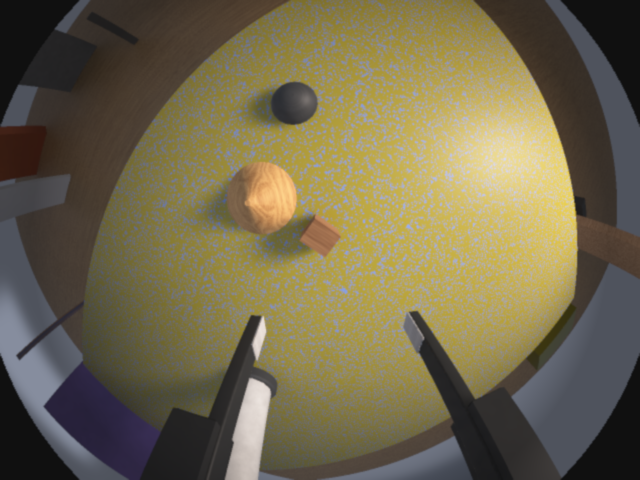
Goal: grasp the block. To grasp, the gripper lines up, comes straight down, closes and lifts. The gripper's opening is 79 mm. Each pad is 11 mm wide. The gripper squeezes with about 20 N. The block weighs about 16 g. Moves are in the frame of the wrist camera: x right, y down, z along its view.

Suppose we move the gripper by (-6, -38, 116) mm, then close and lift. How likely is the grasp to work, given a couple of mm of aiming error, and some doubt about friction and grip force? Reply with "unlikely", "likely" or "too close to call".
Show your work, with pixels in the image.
Open fingertips: (286, 247) and (359, 246)
Their height above the table: 15 mm
Way in: clear.
The fingers overlap it by 17 mm from their tips.
They meet a corner or a slope.
That's too steep for friction to hold.
Answer: unlikely

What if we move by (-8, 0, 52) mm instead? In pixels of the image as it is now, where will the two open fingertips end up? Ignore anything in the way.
(271, 298) and (370, 297)

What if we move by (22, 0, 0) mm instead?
(304, 325) and (436, 315)

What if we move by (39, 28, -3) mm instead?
(335, 369) and (453, 351)

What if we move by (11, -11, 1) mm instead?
(284, 306) and (422, 300)
